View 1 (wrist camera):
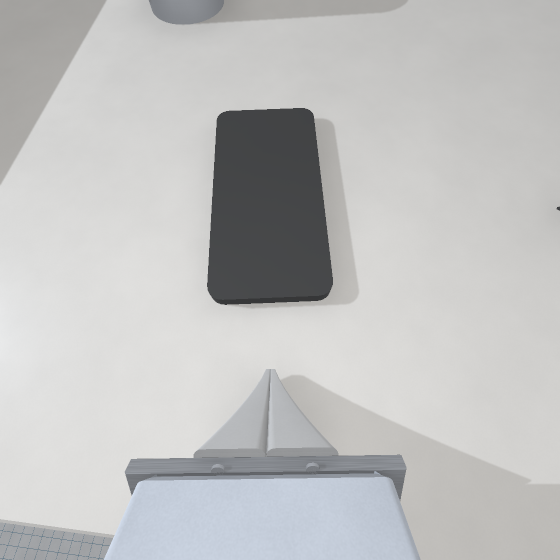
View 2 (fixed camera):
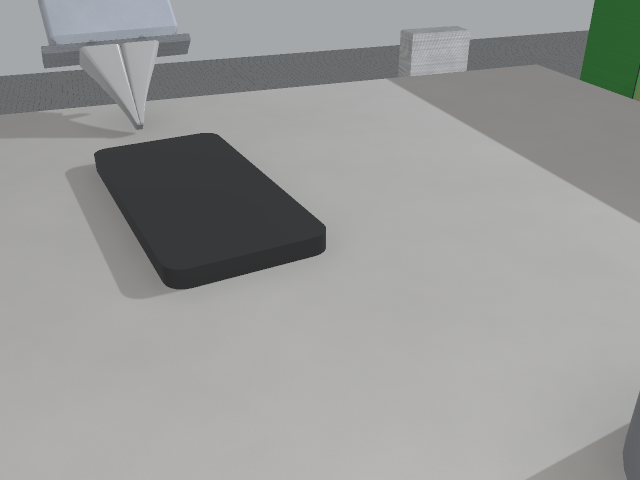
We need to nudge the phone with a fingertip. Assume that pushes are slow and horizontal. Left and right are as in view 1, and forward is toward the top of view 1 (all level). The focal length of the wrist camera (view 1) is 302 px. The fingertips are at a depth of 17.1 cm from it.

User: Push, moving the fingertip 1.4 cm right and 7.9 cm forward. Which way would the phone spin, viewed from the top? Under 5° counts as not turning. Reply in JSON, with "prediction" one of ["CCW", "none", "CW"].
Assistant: {"prediction": "CCW"}
